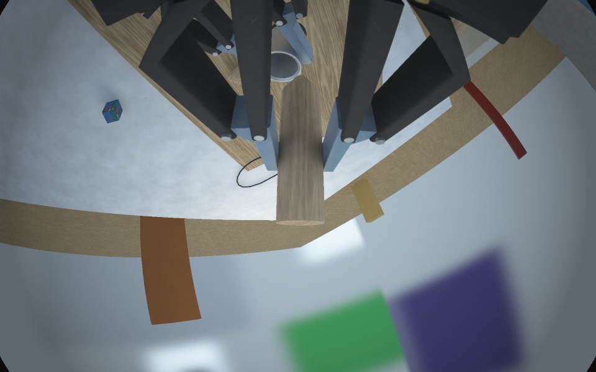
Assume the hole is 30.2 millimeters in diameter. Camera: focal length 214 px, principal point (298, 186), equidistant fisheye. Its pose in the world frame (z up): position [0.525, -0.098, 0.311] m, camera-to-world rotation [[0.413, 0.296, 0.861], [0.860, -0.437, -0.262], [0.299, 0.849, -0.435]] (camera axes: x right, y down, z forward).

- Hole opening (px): (279, 67)
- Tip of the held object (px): (300, 78)
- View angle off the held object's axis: 45 deg
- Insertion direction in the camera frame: [0.10, -0.95, 0.28]
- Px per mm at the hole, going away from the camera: 0.8
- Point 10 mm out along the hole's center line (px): (278, 75)
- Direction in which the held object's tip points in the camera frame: [0.01, -0.96, 0.28]
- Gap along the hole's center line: 9.7 mm
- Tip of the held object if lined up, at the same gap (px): (278, 75)
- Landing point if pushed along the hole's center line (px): (301, 70)
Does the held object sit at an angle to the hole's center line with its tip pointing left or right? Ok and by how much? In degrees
Left, 5 deg
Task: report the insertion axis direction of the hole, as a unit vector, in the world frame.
[0.00, 0.43, -0.90]
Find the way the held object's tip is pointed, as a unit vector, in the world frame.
[-0.04, 0.35, -0.93]
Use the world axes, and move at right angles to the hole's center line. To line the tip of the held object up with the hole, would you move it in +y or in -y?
-y
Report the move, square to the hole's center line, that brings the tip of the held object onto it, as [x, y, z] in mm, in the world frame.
[-9.4, -14.4, -6.9]
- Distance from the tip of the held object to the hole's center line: 18.5 mm
